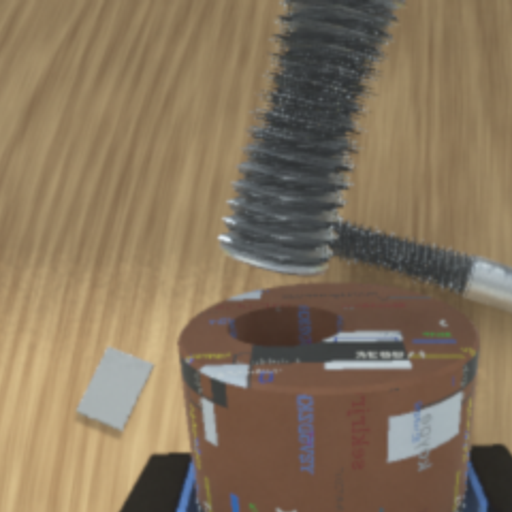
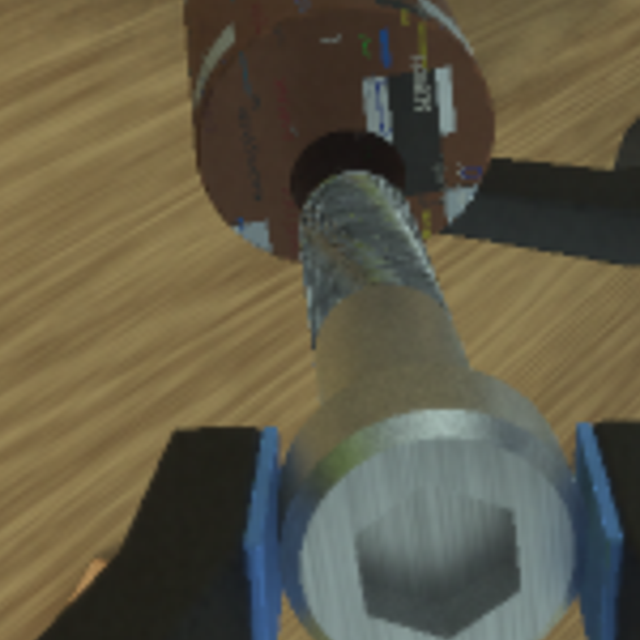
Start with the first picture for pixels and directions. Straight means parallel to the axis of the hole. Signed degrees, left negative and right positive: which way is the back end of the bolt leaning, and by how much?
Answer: +16°

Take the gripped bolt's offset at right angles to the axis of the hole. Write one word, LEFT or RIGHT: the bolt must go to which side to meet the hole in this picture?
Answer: RIGHT

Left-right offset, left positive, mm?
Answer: 1.7 mm

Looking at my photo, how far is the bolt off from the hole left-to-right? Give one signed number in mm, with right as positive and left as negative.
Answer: -1.7 mm
